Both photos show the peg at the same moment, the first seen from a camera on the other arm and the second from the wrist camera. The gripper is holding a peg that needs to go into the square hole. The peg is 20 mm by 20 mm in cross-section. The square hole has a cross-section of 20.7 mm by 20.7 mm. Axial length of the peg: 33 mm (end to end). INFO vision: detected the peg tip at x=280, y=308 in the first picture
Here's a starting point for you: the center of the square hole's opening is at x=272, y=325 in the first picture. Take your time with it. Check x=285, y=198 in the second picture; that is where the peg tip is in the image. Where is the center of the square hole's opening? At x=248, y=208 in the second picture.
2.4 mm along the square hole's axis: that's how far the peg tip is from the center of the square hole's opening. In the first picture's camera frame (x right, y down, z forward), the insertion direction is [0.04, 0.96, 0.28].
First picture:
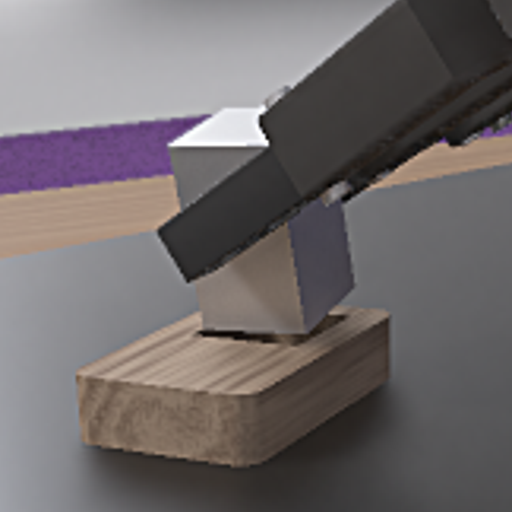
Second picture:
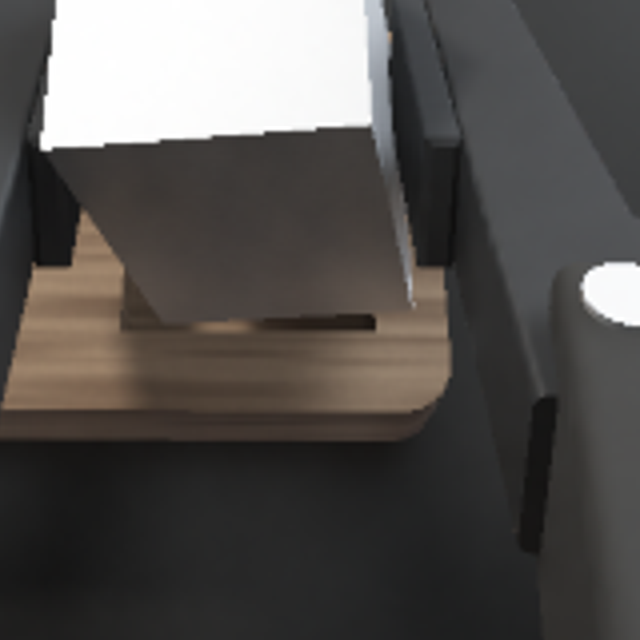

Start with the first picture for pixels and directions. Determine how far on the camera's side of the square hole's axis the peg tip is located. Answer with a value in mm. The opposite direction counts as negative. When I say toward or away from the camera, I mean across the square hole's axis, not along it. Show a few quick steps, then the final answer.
The first picture: tip at x=280, y=308, square hole at x=272, y=325
The second picture: tip at x=285, y=198, square hole at x=248, y=208
Let g be the gap along the axis, d the offset away from the first picture's camera, and s the offset to the right in the first picture
s ≈ 1.5 mm
In the first picture it looks 3.0 mm out along the axis: 0.97 g + 0.26 d = 3.0
In the second picture it looks 3.1 mm across the axis (right is positive): 0.88 d + 0.48 s = 3.1
Solving: g = 2.4 mm, d = 2.7 mm
Answer: -2.7
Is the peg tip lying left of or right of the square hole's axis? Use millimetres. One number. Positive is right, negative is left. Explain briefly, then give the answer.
Tip at x=280, y=308, square hole at x=272, y=325
Gap along the axis ≈ 2.4 mm
Pushed straight in, it lands at x=280, y=321
Its miss has a component of 8.5 px right
Scale that way ≈ 5.73 px/mm
Offset = 8.5 / 5.73 = 1.5 mm
Answer: 1.5
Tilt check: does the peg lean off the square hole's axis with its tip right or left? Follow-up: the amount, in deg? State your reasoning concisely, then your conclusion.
Tip at x=280, y=308
30 mm back along its center line: x=251, y=143
If it were straight, that would be at x=273, y=136
The difference has a component of 22.0 px left
At about 5.92 px/mm, that's 22.0 / 5.92 = 3.7 mm
Its tail end leans asin(3.7 / 30) = 7° that way, so its tip points right
Answer: right, 7°
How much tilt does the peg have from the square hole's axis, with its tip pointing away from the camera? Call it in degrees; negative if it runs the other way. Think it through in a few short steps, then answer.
If it were straight, the peg would be seen about 76° from end-on
It's seen about 68° from end-on
Its tail end leans 76 - 68 = 8° towards the camera, so its tip points away from the camera
Answer: 8
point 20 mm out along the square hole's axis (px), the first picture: x=267, y=211
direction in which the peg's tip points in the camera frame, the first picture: [0.17, 0.90, 0.40]
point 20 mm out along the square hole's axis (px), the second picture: x=248, y=111
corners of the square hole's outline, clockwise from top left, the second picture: x=133, y=97, x=363, y=98, x=375, y=332, x=119, y=331
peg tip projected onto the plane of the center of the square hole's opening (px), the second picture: x=284, y=208
